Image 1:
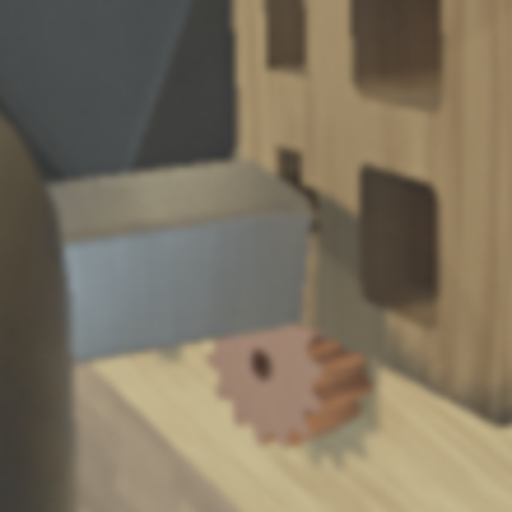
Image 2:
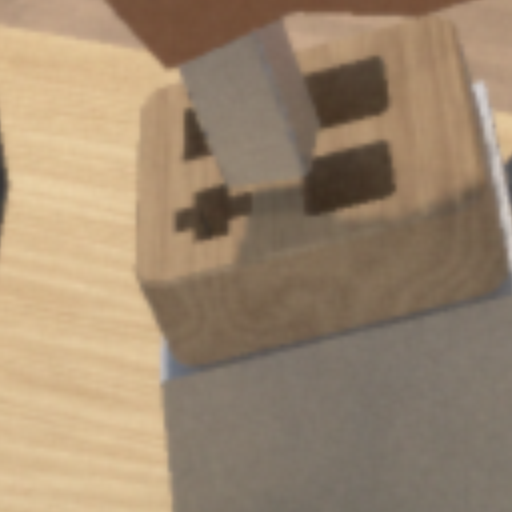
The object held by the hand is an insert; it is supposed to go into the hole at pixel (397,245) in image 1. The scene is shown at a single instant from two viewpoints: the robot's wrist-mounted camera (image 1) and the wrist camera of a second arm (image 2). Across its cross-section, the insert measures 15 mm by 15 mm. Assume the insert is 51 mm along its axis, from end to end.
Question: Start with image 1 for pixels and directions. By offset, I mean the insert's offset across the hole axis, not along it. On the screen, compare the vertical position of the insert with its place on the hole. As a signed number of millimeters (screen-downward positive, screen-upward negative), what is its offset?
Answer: -2.5 mm
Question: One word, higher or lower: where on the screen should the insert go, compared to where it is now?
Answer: lower
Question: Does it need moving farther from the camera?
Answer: No.
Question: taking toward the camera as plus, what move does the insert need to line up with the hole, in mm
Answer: +10.1 mm
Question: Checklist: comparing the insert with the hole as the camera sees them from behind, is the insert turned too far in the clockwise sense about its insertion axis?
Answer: Yes
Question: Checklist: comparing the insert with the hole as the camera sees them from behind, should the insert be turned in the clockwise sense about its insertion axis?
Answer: No
